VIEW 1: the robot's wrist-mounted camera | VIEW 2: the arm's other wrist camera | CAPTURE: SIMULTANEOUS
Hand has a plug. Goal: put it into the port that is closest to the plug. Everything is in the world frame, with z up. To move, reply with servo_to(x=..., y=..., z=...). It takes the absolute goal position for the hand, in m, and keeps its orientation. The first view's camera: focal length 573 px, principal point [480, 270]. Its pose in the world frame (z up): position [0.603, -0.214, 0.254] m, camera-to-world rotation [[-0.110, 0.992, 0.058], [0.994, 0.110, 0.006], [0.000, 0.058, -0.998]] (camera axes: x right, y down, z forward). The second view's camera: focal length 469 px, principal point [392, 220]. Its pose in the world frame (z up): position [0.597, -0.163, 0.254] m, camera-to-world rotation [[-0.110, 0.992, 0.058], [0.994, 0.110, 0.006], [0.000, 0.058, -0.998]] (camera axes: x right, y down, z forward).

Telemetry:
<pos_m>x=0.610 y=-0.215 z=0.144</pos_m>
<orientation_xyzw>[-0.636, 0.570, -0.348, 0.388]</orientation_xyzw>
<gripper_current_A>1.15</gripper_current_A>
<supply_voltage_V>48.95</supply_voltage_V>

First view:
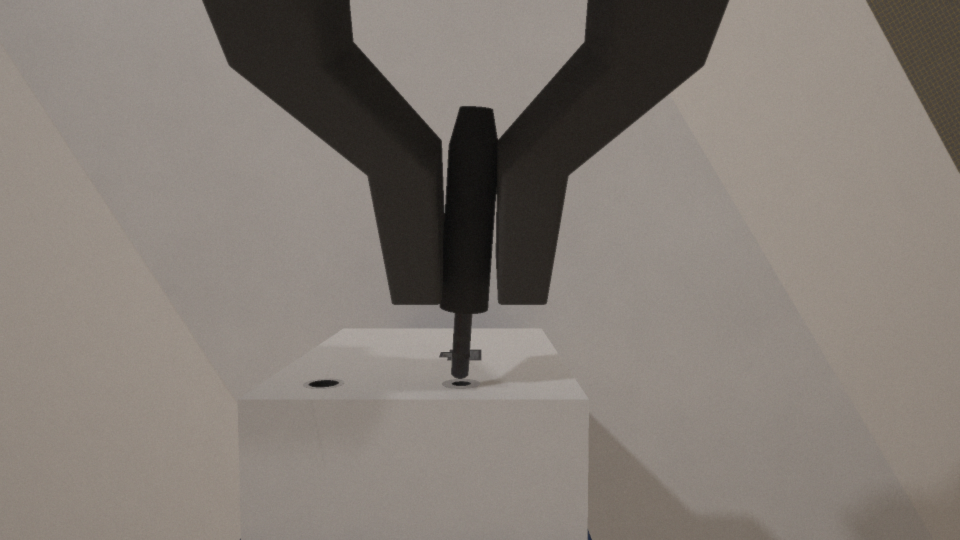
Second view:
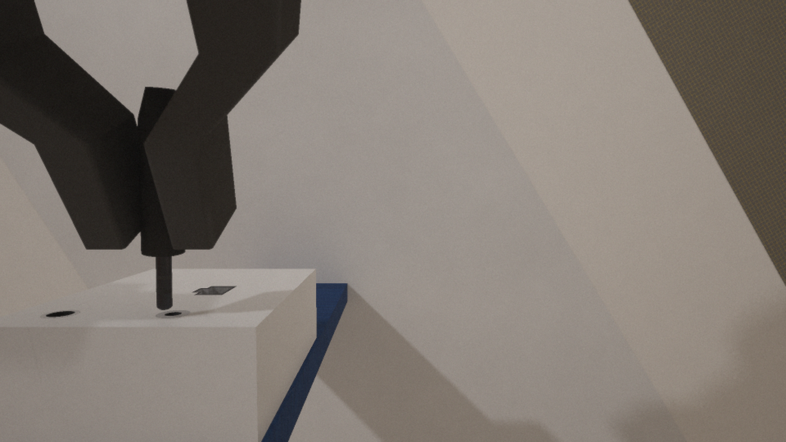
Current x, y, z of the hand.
x=0.610 y=-0.215 z=0.144
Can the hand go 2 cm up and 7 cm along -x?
servo_to(x=0.540, y=-0.215, z=0.164)
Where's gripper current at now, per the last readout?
1.15 A
